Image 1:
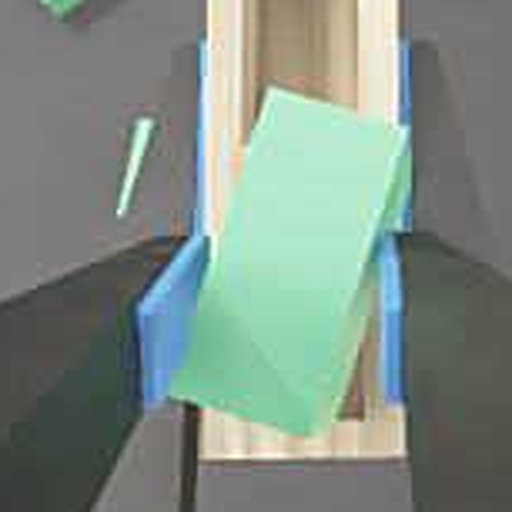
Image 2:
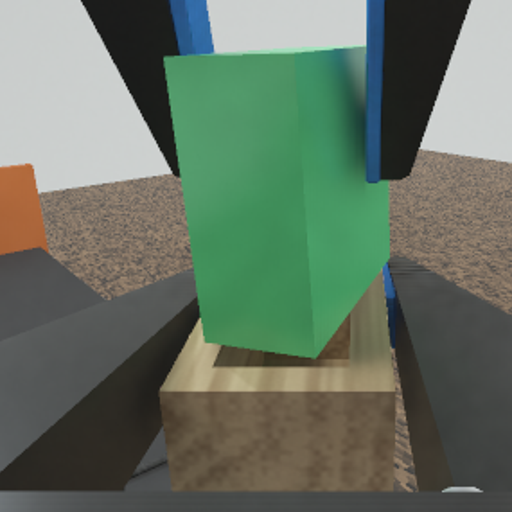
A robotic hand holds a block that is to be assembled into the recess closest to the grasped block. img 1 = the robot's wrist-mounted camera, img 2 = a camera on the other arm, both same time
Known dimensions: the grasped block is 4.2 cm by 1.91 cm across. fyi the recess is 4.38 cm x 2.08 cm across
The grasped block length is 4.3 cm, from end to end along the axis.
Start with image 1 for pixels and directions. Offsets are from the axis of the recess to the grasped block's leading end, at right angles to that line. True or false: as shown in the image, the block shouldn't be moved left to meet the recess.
False

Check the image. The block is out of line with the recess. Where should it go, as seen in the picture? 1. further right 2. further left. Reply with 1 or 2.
2

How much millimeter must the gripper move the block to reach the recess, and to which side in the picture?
3.0 mm to the left

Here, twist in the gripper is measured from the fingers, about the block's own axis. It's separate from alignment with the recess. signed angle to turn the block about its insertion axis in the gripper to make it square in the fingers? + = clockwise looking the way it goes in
-18°

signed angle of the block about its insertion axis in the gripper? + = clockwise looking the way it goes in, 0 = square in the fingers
+18°

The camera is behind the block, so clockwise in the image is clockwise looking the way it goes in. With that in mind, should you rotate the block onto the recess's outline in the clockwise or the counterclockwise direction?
Rotate it in the counterclockwise direction.

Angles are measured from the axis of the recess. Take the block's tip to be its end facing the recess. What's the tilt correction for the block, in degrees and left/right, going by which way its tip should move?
2° left
